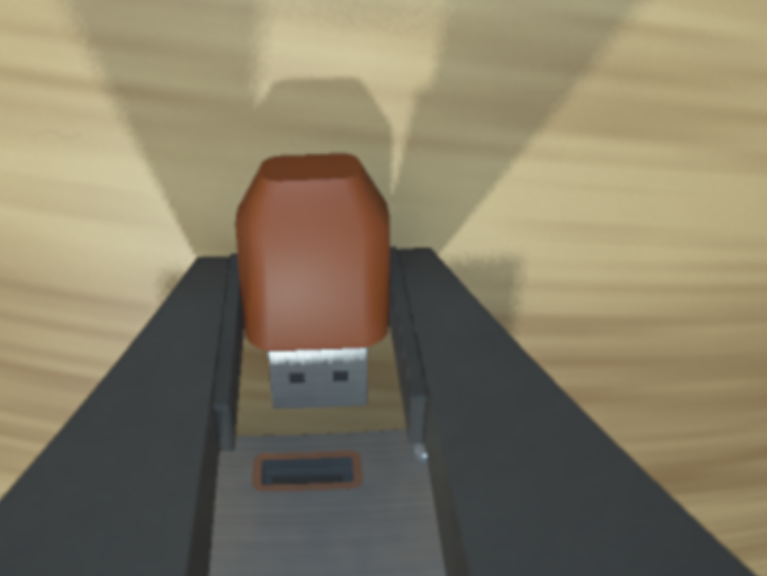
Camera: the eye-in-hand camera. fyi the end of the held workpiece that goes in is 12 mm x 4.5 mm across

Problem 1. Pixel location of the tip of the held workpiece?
(319, 396)
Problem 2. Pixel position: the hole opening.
(307, 471)
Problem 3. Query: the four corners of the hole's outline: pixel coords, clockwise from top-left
(261, 459), (352, 456), (354, 482), (260, 485)
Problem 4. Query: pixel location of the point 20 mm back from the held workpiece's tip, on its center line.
(314, 273)
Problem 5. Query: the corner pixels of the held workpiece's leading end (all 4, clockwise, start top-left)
(273, 386), (365, 383), (367, 406), (272, 410)
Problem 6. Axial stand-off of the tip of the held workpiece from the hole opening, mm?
11.1 mm
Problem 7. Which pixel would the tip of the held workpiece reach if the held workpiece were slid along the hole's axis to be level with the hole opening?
(321, 452)
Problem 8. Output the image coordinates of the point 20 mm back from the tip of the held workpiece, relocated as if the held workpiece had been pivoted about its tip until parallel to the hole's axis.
(314, 274)
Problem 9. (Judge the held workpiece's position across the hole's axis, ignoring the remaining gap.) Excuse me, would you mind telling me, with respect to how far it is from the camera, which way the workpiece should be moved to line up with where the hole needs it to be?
Nearer the camera
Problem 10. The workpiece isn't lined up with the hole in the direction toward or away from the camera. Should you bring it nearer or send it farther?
Nearer
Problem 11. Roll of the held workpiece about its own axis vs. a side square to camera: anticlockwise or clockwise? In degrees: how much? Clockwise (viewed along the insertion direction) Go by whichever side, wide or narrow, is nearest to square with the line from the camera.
0 degrees
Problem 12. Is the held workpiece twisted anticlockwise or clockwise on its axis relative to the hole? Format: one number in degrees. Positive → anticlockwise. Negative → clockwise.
0
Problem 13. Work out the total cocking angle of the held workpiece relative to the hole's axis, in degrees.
0 degrees
